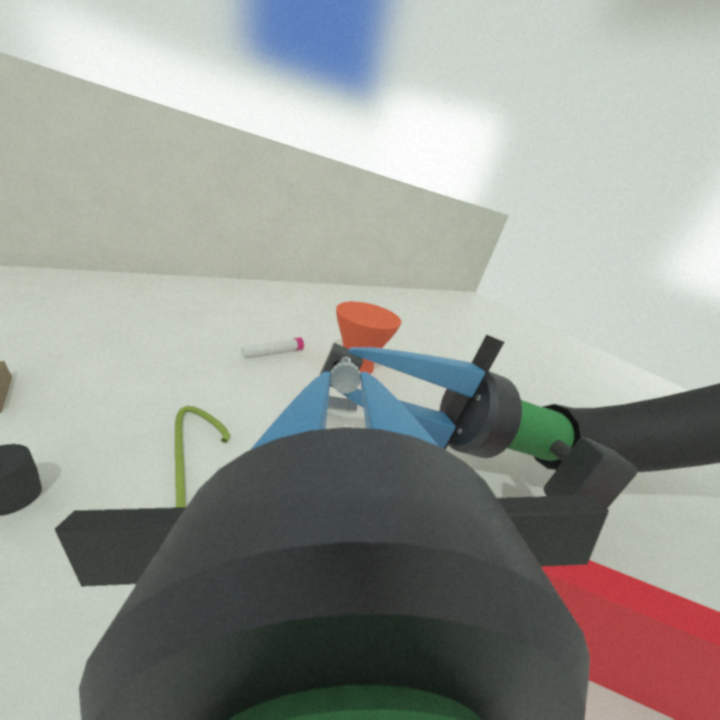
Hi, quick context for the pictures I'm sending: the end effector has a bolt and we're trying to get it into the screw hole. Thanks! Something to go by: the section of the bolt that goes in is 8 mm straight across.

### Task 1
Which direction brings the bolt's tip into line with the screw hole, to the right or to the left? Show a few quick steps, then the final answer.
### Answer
Tip at (345, 361), screw hole at (338, 366)
Gap along the axis ≈ 1.4 mm
Pushed straight in, it lands at (345, 361)
Its miss has a component of 7.5 px to the right
Scale that way ≈ 1.34 px/mm
Offset = 7.5 / 1.34 = 5.6 mm
Final answer: Left
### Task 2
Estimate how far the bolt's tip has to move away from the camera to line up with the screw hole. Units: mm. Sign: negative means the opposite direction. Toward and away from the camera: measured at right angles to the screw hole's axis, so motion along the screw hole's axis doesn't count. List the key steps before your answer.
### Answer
Tip at (345, 361), screw hole at (338, 366)
Gap along the axis ≈ 1.4 mm
Pushed straight in, it lands at (345, 361)
Its miss has a component of 5.6 px nearer to the camera
Scale that way ≈ 1.27 px/mm
Offset = 5.6 / 1.27 = 4.4 mm
Final answer: 4.4
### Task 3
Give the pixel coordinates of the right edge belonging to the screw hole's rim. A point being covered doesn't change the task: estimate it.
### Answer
(344, 366)
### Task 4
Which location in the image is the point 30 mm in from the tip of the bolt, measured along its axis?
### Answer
(345, 375)
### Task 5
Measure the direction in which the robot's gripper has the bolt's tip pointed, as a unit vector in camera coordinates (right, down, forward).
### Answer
[-0.04, -0.29, 0.96]
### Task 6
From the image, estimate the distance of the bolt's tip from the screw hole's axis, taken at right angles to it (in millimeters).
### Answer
7.2 mm
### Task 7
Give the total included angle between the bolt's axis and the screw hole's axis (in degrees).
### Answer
1 deg
